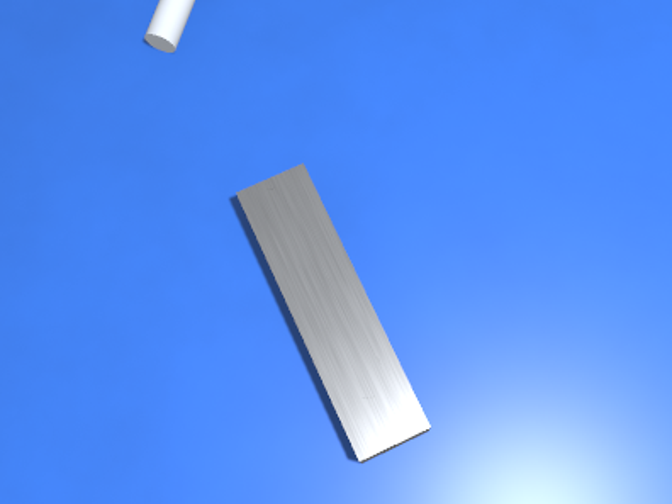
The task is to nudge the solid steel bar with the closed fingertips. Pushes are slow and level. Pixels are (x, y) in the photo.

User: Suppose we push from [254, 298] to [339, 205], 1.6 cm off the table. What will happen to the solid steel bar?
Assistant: It slides, and turns clockwise by about 35° (seen from above).
